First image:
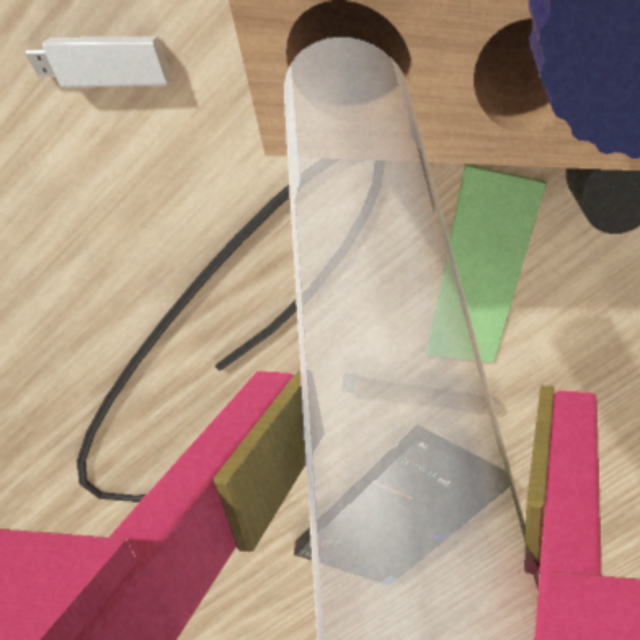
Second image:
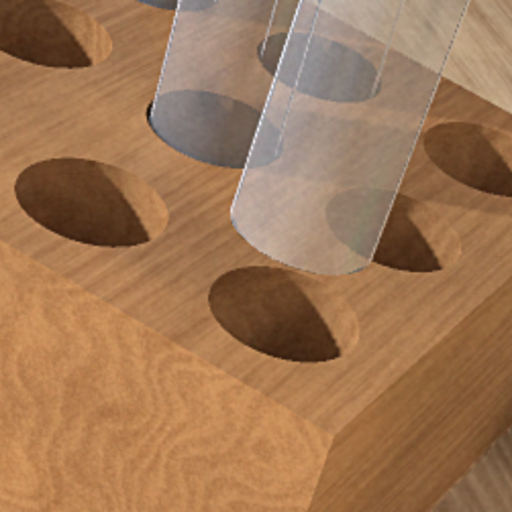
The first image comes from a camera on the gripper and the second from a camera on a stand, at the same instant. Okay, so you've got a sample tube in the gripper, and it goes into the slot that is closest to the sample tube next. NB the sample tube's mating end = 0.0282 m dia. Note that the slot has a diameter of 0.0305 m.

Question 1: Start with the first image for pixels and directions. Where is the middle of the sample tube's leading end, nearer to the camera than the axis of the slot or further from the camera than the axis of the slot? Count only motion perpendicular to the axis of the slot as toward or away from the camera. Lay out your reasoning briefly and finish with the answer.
The first image: tip at (349, 99), slot at (351, 66)
The second image: tip at (300, 237), slot at (284, 313)
Let g be the gap along the axis, d the offset away from the first image's camera, and s the offset to the right in the first image
s ≈ -0.3 mm
In the first image it looks 6.7 mm out along the axis: 0.46 g + 0.89 d = 6.7
In the second image it looks 14.7 mm out along the axis: 0.82 g - 0.26 d + 0.5 s = 14.7
Solving: g = 17.6 mm, d = -1.6 mm
Final answer: nearer
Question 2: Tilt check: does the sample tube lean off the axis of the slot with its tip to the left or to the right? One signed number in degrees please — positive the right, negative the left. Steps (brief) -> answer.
Tip at (349, 99)
50 mm back along its center line: (373, 244)
If it were straight, that would be at (345, 245)
The difference has a component of 27.5 px to the right
At about 5.56 px/mm, that's 27.5 / 5.56 = 4.9 mm
Its tail end leans asin(4.9 / 50) = 6° that way, so its tip points to the left
Final answer: -6
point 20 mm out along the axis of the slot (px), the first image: (350, 111)
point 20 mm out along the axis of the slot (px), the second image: (311, 230)
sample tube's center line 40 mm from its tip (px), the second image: (366, 51)
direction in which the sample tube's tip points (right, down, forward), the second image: [-0.36, 0.78, 0.52]
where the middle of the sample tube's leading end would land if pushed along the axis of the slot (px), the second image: (278, 309)
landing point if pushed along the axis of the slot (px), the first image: (350, 60)
